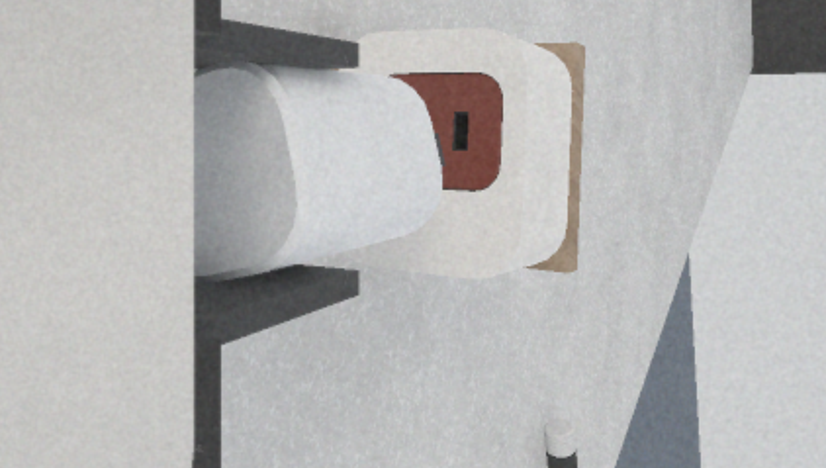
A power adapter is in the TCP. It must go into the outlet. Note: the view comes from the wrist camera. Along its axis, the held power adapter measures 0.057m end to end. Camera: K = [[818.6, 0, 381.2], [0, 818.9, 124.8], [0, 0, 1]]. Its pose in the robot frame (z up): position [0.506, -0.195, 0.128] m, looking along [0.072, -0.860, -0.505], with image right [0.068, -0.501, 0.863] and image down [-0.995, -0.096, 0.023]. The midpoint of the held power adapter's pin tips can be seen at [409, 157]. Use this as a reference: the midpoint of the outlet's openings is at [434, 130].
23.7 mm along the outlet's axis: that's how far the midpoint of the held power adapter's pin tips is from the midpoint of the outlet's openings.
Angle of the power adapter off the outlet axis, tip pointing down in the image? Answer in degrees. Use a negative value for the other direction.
-3
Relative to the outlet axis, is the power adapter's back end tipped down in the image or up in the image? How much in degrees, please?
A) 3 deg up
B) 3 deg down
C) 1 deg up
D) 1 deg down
B
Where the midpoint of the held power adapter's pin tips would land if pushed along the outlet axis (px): [461, 159]
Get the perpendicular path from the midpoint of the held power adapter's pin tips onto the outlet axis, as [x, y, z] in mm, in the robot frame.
[6.0, 0.3, -6.9]
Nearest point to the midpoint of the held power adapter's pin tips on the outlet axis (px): [379, 125]
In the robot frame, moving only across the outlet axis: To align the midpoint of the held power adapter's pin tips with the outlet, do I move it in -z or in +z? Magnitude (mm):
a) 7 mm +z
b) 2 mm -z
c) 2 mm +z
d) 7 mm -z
d
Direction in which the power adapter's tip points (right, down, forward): [0.48, 0.00, 0.88]
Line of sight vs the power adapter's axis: 27 deg
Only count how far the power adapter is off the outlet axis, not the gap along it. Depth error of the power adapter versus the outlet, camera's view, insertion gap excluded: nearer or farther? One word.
nearer
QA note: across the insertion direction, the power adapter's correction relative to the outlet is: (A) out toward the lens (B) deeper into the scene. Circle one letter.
B
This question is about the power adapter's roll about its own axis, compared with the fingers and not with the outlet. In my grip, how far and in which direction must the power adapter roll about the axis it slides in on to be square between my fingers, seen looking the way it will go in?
14° clockwise
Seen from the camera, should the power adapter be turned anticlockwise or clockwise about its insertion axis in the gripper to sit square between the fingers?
Clockwise
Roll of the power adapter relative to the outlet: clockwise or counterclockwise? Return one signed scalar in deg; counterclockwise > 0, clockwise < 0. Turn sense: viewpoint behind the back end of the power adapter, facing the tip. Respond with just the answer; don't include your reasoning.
15
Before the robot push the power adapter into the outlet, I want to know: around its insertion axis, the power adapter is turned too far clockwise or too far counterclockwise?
Too far counterclockwise
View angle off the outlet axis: 27 deg
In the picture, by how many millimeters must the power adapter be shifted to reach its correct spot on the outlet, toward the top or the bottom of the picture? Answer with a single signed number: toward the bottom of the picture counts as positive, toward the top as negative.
-6 mm
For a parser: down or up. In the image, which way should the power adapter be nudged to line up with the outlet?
up
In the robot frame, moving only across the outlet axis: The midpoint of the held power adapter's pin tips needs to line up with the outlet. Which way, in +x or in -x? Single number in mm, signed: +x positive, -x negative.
6
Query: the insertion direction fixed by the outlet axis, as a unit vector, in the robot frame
[0.05, -1.00, 0.00]
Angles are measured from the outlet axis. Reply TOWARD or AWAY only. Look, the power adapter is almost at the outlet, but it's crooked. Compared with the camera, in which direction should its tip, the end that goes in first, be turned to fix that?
TOWARD
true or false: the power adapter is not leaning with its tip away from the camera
false
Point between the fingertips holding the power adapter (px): [293, 166]
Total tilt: 3 deg
